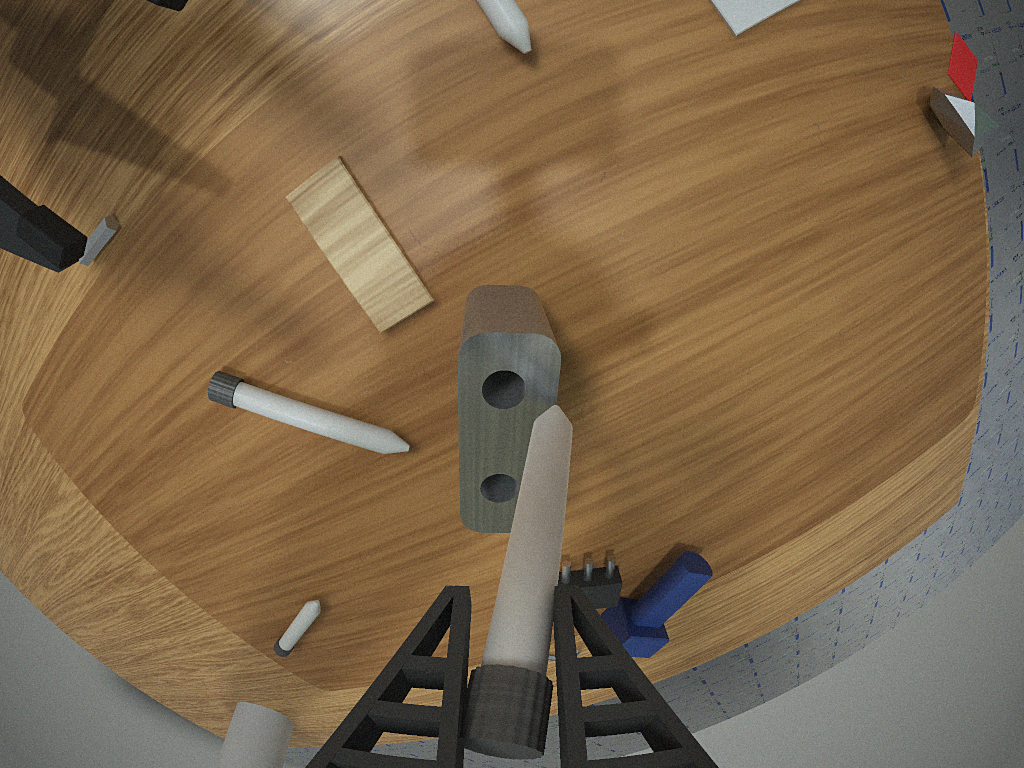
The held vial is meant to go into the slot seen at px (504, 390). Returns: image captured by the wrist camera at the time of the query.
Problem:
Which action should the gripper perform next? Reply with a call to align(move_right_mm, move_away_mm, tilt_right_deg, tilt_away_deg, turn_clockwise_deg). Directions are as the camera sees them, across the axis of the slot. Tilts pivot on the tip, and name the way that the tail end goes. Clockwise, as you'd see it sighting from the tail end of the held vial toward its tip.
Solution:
align(-13.1, -7.3, 13, -1, 0)

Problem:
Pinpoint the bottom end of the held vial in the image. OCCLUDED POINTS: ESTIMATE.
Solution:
(555, 409)

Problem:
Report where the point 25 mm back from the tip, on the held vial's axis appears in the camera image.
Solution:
(547, 468)

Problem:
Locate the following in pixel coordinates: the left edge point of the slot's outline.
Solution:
(482, 394)

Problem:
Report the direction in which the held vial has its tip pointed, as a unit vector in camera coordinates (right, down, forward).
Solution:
[0.16, -0.51, 0.84]

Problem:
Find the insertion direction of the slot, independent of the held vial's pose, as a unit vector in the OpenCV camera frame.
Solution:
[-0.06, -0.47, 0.88]

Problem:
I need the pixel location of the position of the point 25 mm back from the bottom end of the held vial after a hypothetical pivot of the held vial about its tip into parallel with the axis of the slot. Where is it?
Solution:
(570, 464)

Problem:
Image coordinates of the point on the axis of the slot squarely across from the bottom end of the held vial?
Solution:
(504, 395)

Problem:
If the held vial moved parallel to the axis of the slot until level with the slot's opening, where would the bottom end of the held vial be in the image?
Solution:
(554, 403)
